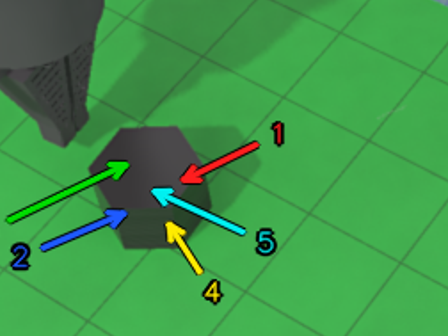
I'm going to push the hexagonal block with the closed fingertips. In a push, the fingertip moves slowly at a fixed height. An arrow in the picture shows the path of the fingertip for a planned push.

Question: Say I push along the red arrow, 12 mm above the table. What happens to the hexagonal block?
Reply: It slides along with almost no turn.
